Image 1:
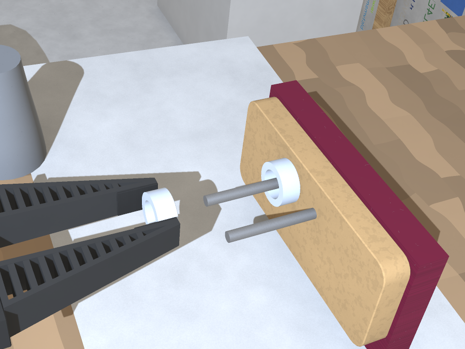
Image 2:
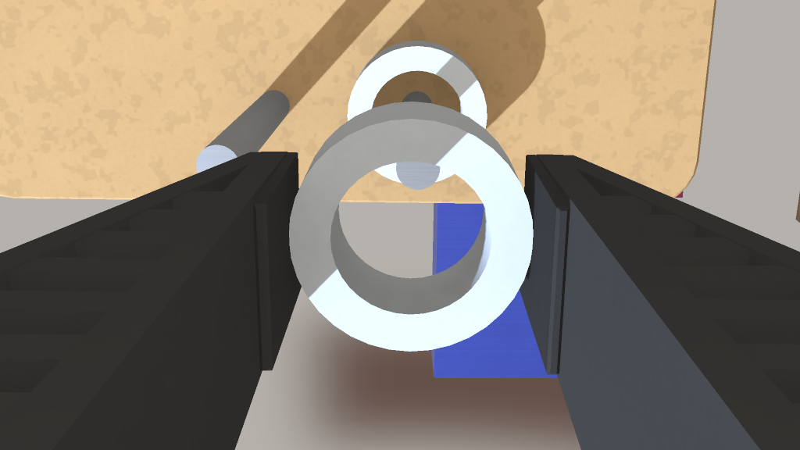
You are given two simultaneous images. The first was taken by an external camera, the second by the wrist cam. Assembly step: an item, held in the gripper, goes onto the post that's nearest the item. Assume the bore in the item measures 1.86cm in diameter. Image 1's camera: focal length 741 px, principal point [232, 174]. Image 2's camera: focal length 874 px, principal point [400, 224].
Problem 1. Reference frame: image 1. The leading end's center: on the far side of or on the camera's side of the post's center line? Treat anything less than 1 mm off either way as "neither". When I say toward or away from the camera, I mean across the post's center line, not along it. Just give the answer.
neither

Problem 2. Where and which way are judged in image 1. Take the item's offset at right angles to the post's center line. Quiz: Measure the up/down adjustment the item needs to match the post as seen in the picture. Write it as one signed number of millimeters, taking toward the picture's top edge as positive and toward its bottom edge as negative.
+0.7 mm

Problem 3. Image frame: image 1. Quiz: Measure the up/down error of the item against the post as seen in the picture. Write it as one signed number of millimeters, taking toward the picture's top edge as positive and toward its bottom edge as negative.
-0.7 mm

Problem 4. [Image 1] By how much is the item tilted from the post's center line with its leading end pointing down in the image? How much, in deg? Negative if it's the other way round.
0
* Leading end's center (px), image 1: [169, 211]
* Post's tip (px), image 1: [205, 201]
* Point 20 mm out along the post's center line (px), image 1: [173, 209]
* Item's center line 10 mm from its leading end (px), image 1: [153, 215]
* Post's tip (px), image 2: [418, 168]
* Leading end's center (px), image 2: [411, 210]
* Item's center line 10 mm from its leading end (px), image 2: [410, 234]
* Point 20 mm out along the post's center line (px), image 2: [418, 204]
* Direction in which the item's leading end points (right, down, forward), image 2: [0.01, -0.30, 0.95]
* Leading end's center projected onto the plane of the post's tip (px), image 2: [411, 168]
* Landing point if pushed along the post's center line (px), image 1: [206, 202]
